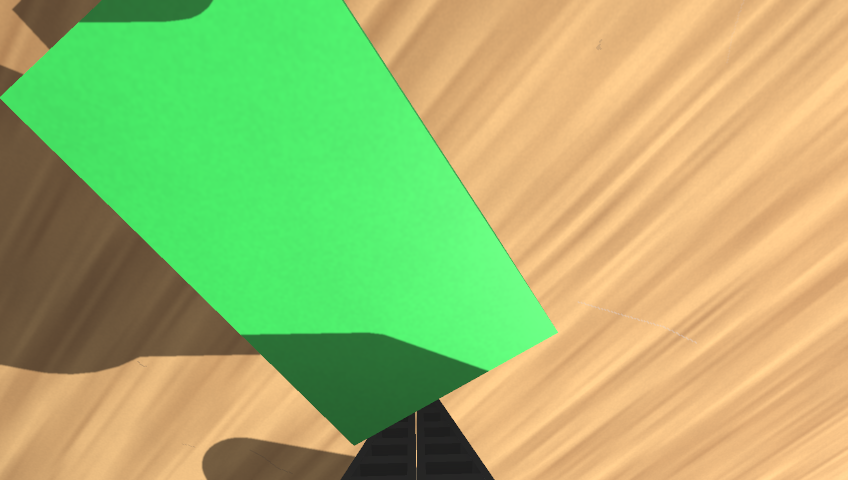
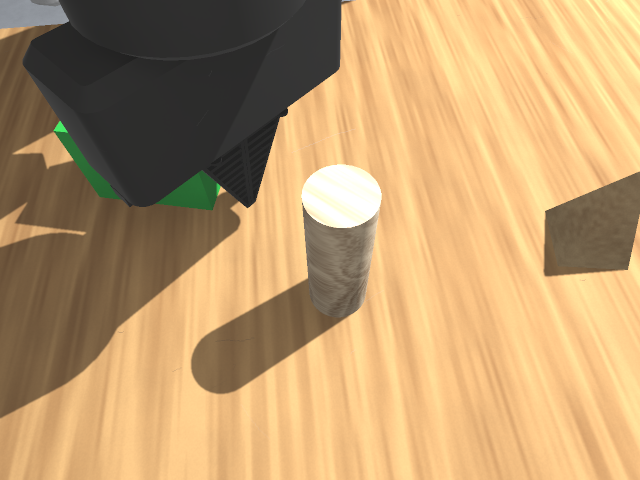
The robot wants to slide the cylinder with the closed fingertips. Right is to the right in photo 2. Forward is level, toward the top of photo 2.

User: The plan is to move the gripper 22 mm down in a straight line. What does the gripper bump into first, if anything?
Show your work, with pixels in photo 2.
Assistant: Path of the gripper's tip: [246, 201] to [253, 226]
Height above the table: 16 mm to -7 mm
After 16 mm, a finger hits the table at [246, 215].
Answer: The table
